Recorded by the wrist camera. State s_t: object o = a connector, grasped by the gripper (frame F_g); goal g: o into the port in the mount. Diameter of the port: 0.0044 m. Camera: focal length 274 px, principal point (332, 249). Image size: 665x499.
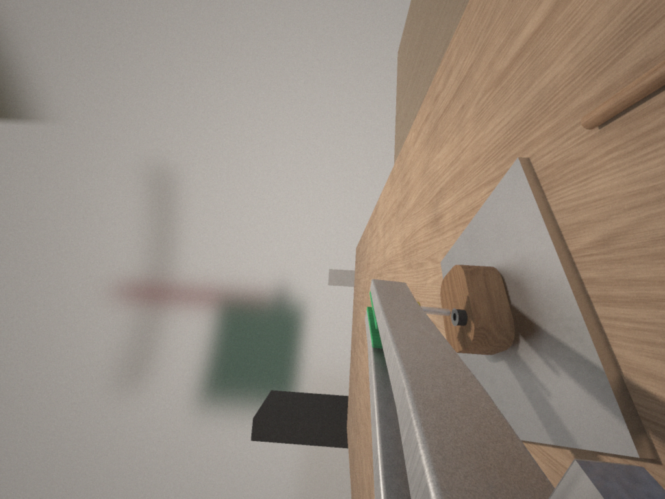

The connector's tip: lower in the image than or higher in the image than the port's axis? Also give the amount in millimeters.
higher, 2.3 mm
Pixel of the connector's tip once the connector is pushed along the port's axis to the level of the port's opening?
(451, 312)
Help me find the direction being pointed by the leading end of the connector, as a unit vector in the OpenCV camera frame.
[0.99, 0.10, -0.01]
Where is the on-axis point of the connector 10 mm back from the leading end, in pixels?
(432, 310)
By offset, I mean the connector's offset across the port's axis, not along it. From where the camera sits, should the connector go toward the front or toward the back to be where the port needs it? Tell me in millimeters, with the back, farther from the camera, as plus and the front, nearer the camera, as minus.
-3.9 mm
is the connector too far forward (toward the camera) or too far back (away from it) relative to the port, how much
too far back, 3.9 mm
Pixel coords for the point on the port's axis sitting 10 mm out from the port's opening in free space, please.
(436, 315)
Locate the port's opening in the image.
(454, 317)
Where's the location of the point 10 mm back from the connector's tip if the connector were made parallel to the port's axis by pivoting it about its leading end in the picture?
(432, 311)
